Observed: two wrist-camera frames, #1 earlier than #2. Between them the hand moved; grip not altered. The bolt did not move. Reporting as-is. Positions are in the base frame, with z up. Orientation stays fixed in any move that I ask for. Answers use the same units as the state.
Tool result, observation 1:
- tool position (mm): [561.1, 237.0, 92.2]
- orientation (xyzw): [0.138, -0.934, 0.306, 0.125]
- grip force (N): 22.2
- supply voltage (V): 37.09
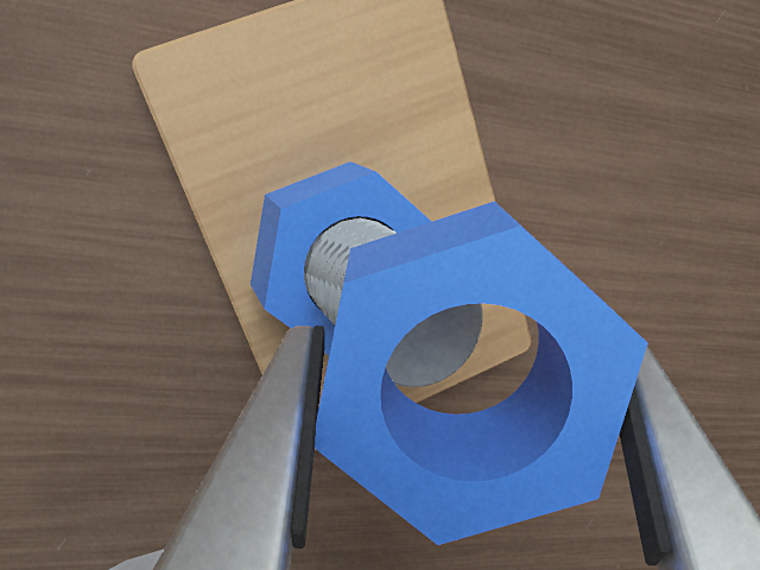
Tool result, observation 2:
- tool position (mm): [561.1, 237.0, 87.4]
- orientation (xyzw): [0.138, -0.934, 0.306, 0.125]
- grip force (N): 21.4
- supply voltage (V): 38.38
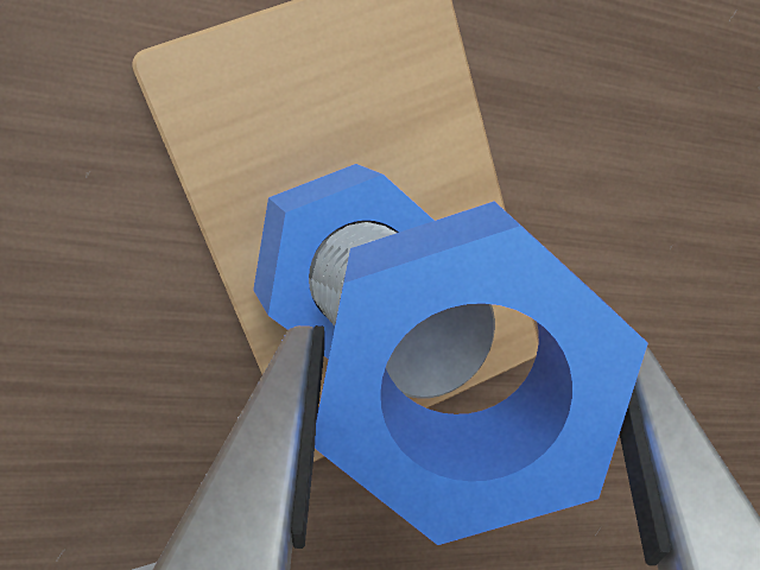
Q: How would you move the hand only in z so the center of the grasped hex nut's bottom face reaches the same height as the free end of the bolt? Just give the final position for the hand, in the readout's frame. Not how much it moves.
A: [561.1, 237.0, 77.8]
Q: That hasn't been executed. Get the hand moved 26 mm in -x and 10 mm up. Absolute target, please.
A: [535.1, 237.0, 97.4]
